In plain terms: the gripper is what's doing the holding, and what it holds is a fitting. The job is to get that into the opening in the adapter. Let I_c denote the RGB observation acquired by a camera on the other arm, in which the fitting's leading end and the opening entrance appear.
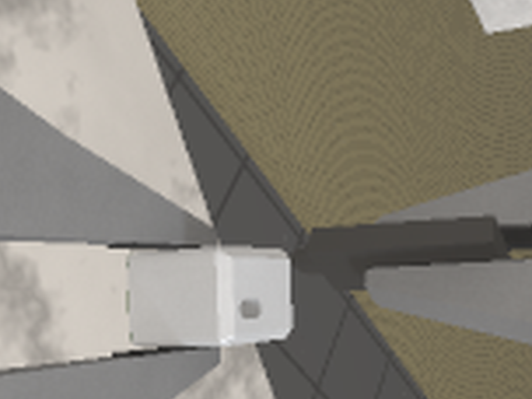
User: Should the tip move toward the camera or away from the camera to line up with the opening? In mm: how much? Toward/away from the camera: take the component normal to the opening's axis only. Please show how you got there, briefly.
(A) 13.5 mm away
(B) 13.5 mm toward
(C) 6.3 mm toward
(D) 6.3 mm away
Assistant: Tip at [295, 262], opening at [250, 308]
Gap along the axis ≈ 13.2 mm
Pushed straight in, it lands at [229, 266]
Its miss has a component of 18.8 px toward the camera
Scale that way ≈ 2.98 px/mm
Offset = 18.8 / 2.98 = 6.3 mm
Answer: D

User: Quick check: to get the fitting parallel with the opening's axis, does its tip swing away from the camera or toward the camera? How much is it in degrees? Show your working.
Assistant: If it were straight, the fitting would be seen about 61° from end-on
It's seen about 64° from end-on
Its rear end leans 64 - 61 = 3° away from the camera, so its tip points toward the camera
Answer: away, 3°

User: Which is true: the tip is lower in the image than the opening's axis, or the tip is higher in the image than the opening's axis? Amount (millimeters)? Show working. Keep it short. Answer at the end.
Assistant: Tip at [295, 262], opening at [250, 308]
Gap along the axis ≈ 13.2 mm
Pushed straight in, it lands at [229, 266]
Its miss has a component of 43.6 px up in the image
Scale that way ≈ 5.53 px/mm
Offset = 43.6 / 5.53 = 7.9 mm
Answer: higher, 7.9 mm
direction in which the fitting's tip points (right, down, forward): [-0.89, 0.03, 0.45]
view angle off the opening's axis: 58°
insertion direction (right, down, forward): [-0.87, 0.03, 0.49]
